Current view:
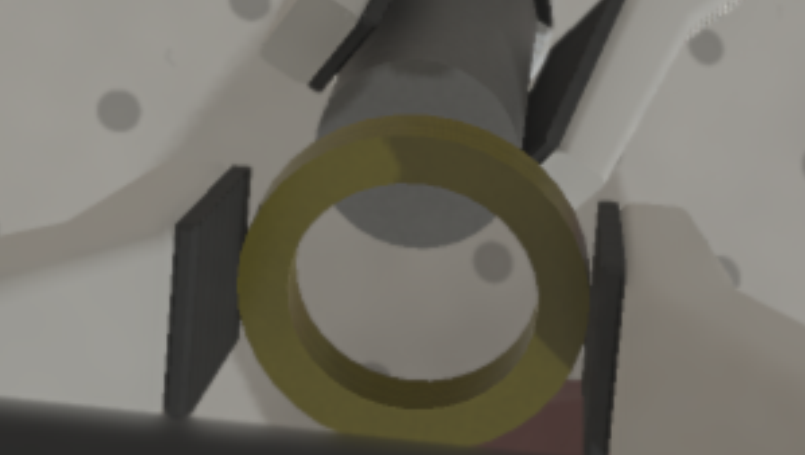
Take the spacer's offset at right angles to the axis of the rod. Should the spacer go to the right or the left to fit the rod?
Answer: It should go to the left.
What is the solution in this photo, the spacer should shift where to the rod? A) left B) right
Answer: A
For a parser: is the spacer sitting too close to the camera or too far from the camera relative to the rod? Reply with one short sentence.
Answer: It is too close to the camera.
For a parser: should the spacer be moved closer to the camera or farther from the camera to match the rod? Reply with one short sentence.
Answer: It should be moved farther from the camera.
